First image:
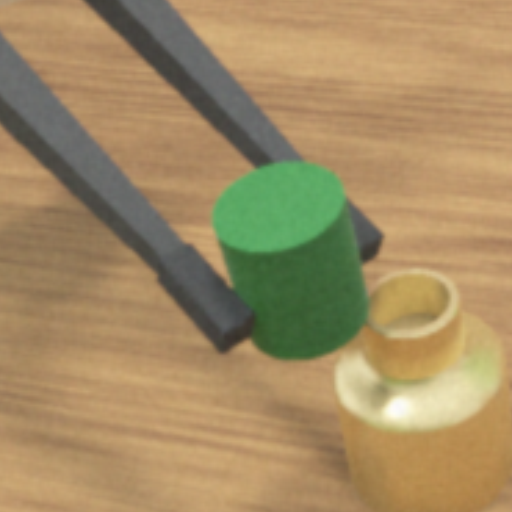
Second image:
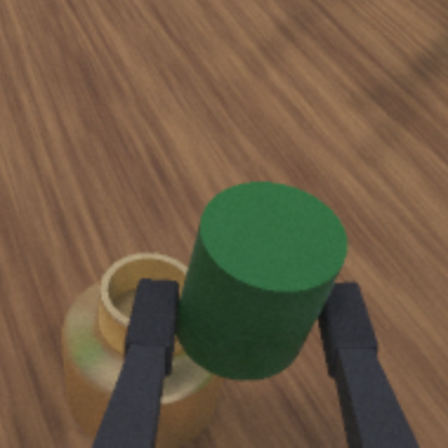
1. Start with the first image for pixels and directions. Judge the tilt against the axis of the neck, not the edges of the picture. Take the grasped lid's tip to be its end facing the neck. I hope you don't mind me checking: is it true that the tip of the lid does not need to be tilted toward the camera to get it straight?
No

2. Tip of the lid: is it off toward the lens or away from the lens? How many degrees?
Away from the lens, 4°

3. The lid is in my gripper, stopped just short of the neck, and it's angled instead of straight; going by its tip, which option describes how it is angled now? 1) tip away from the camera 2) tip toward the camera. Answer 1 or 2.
1

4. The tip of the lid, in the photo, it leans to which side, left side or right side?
right

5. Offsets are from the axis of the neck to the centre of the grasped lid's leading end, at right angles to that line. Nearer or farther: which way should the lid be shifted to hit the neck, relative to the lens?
Farther

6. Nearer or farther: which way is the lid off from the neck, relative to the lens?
Nearer

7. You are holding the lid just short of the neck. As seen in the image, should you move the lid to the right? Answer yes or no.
Yes

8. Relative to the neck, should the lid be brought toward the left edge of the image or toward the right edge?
It should be brought toward the right edge.

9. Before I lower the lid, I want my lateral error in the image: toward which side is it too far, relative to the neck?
The left.
